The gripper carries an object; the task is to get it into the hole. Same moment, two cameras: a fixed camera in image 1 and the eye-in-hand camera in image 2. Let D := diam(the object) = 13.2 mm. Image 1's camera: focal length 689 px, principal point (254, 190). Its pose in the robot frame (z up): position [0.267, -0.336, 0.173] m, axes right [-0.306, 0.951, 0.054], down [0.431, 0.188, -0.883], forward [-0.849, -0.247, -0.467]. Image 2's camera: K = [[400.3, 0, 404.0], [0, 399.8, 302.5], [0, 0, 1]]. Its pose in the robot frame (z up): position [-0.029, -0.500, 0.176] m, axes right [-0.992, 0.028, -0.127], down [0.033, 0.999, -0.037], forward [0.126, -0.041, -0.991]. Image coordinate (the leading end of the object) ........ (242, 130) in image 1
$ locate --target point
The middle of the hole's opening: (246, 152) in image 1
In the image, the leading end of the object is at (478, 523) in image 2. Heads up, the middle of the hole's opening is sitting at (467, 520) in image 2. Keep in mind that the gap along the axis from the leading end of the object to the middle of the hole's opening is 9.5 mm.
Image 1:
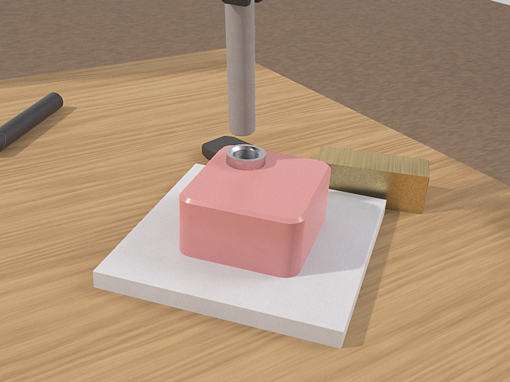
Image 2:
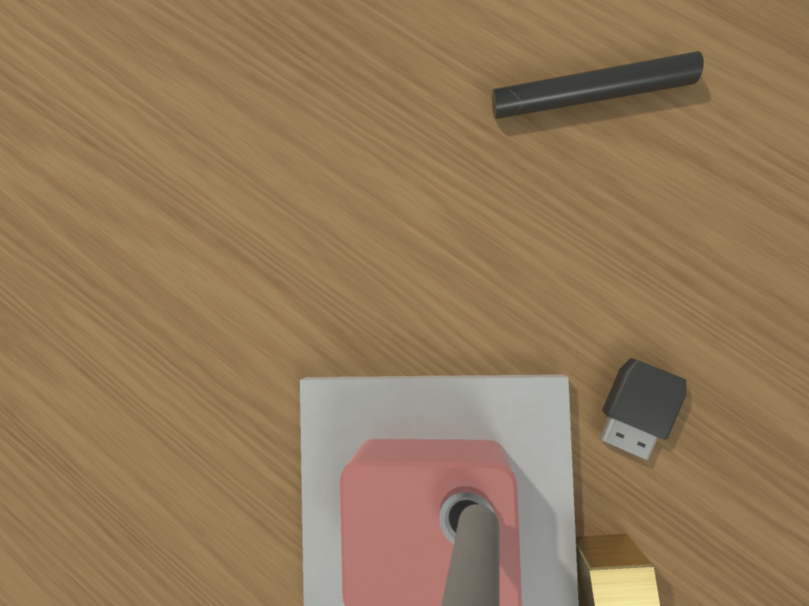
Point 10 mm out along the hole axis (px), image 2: (468, 535)
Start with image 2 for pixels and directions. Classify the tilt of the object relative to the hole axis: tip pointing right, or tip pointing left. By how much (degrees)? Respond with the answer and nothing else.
6° right
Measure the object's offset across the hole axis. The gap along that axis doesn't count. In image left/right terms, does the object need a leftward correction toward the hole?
Yes
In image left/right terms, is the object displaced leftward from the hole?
No
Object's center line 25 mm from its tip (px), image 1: (241, 84)
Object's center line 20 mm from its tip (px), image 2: (475, 557)
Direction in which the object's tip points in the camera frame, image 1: [0.01, 0.84, 0.54]
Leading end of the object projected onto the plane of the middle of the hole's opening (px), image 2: (477, 510)
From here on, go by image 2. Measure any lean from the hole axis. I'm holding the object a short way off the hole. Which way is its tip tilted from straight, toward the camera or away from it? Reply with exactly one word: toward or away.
away
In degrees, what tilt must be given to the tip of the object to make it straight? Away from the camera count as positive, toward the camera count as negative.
-2°
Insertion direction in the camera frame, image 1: [-0.05, 0.88, 0.47]
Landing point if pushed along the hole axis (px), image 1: (241, 148)
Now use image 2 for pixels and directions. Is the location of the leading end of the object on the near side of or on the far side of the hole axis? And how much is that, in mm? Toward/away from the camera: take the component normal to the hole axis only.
3.6 mm to the near side
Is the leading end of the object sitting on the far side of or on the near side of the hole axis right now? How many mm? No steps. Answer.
3.6 mm to the near side
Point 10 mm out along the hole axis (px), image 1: (247, 133)
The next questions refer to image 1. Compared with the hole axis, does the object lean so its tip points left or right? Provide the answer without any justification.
Right
